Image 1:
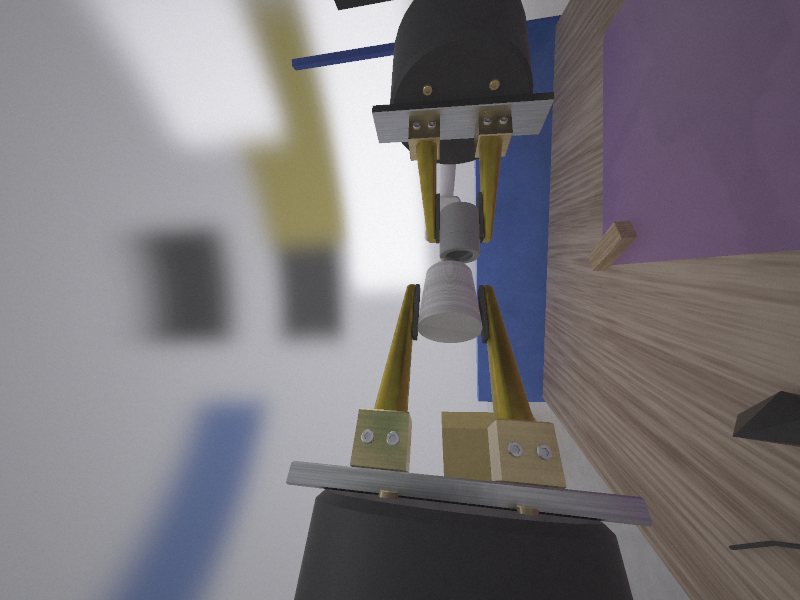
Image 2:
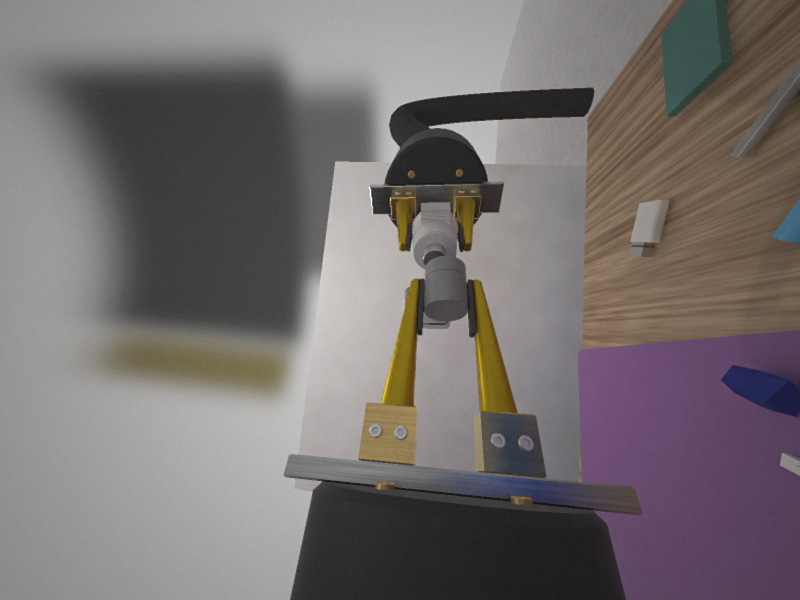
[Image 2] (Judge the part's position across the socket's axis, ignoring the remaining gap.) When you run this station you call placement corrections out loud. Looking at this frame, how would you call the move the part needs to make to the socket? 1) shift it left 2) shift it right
2

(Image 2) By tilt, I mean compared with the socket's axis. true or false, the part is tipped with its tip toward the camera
true

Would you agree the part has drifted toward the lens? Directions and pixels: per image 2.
Yes
